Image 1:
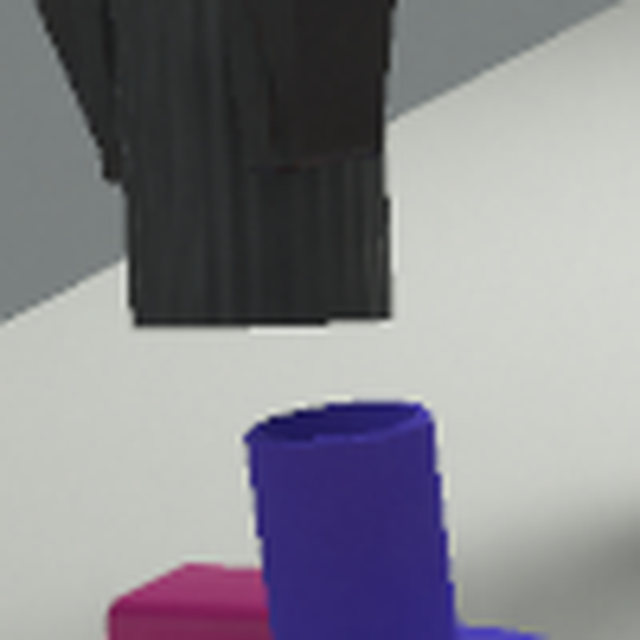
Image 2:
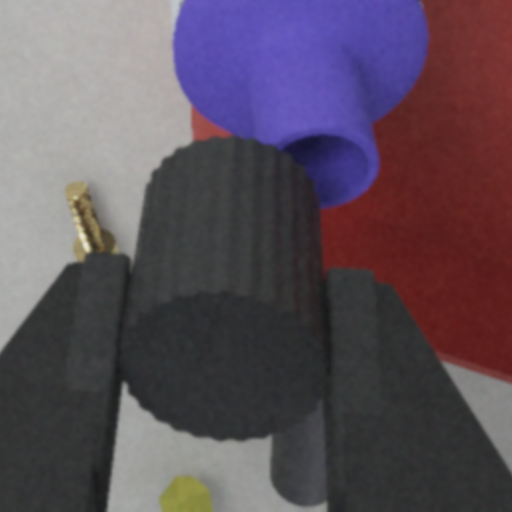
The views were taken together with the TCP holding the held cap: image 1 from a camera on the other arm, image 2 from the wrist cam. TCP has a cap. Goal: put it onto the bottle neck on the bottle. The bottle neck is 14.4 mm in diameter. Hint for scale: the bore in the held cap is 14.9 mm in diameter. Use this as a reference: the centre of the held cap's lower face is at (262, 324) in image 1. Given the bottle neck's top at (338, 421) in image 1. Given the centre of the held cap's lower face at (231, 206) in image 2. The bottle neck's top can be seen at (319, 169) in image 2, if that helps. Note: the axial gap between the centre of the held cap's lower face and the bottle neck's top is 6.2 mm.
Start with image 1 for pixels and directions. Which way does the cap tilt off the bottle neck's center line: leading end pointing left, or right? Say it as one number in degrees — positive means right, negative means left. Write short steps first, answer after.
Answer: Leading end at (262, 324)
10 mm back along its center line: (256, 193)
If it were straight, that would be at (245, 195)
The difference has a component of 10.8 px right
At about 13.0 px/mm, that's 10.8 / 13.0 = 0.8 mm
Its tail end leans asin(0.8 / 10) = 5° that way, so its leading end points left
=> -5

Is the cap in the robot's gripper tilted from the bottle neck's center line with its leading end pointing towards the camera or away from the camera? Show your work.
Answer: If it were straight, the cap would be seen about 80° from end-on
It's seen about 89° from end-on
Its tail end leans 89 - 80 = 9° away from the camera, so its leading end points towards the camera
=> Towards

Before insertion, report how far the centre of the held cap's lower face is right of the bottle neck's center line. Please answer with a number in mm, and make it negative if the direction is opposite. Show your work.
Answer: Leading end at (262, 324), bottle neck at (338, 421)
Gap along the axis ≈ 6.2 mm
Pushed straight on, it lands at (273, 403)
Its miss has a component of 62.0 px left
Scale that way ≈ 12.98 px/mm
Offset = 62.0 / 12.98 = 4.8 mm
=> -4.8

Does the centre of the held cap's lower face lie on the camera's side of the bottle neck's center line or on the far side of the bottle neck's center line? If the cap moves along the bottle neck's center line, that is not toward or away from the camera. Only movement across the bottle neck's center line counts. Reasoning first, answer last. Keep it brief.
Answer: Image 1: leading end at (262, 324), bottle neck at (338, 421)
Image 2: leading end at (231, 206), bottle neck at (319, 169)
Let g be the gap along the axis, d the offset away from image 1's camera, and s the offset to the right in image 1
s ≈ -4.8 mm
In image 1 it looks 8.1 mm out along the axis: 0.98 g + 0.2 d = 8.1
In image 2 it looks -10.7 mm across the axis (right is positive): -0.78 d + 0.63 s = -10.7
Solving: g = 6.3 mm, d = 9.8 mm
=> Far side
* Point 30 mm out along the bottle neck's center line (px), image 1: (286, 16)
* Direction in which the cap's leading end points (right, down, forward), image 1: [0.03, 0.98, 0.18]
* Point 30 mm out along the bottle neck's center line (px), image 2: (356, 387)
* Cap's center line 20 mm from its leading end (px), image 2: (224, 332)
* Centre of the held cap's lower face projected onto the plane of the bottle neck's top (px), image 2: (227, 168)

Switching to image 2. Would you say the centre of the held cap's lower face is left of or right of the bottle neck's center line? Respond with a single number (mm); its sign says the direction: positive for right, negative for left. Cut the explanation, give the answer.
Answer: -10.8

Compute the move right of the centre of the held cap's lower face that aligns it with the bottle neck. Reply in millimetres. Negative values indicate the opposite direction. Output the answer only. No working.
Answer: 10.8
